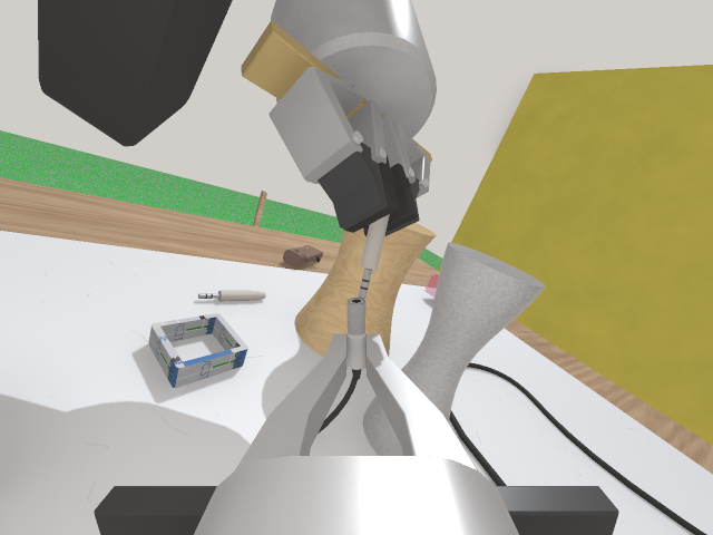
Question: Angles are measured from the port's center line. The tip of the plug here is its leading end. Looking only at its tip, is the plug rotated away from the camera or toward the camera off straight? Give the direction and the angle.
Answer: Toward the camera, 13°

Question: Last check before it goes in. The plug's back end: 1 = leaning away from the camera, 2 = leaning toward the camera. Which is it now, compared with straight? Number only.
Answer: 1

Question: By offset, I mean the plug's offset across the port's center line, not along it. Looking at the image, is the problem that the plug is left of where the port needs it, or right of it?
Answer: It's right of it.

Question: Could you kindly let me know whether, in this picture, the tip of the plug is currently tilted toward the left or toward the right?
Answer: The tip is tilted toward the left.

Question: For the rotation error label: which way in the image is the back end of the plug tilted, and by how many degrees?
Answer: Right, 12°

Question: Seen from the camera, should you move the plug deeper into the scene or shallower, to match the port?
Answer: Shallower

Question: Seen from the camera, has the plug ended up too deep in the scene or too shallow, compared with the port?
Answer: Too deep
